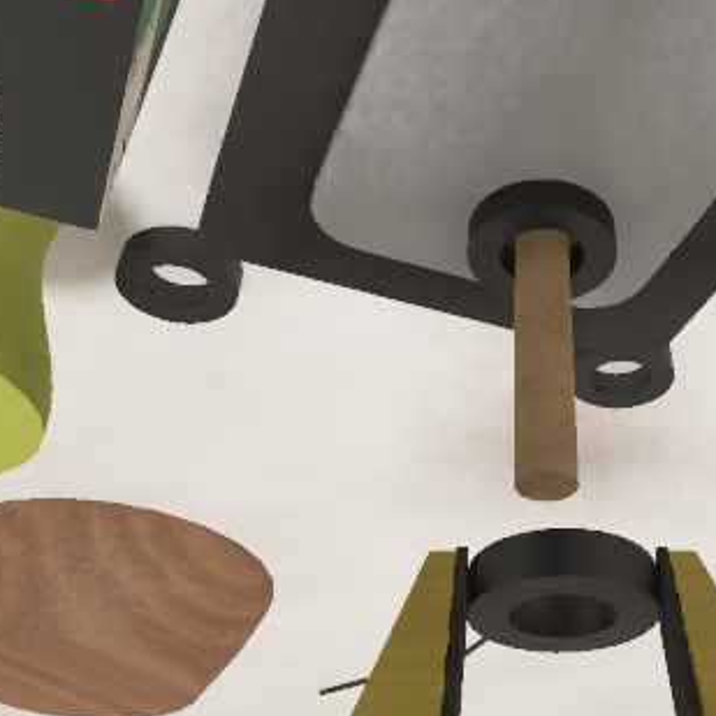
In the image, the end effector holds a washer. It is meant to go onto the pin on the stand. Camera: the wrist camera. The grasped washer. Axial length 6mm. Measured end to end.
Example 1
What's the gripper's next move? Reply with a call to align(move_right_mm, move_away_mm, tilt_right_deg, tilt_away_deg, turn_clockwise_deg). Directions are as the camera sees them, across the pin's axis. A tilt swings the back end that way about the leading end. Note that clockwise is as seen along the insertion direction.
align(-1.8, -1.2, 0, 0, 0)

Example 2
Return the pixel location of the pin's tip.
(546, 486)

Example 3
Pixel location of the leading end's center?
(561, 569)

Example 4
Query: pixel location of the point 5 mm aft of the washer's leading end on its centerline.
(562, 607)

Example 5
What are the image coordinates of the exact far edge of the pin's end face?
(547, 501)

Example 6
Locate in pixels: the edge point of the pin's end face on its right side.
(578, 485)

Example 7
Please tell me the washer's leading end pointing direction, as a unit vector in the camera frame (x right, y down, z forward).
[-0.01, -0.74, 0.67]

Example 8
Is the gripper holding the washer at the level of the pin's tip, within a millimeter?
no

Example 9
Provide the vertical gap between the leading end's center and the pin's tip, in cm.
1.1

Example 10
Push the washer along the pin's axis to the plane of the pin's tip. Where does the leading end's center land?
(559, 490)

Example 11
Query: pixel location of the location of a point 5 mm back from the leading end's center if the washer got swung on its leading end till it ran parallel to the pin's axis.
(562, 607)
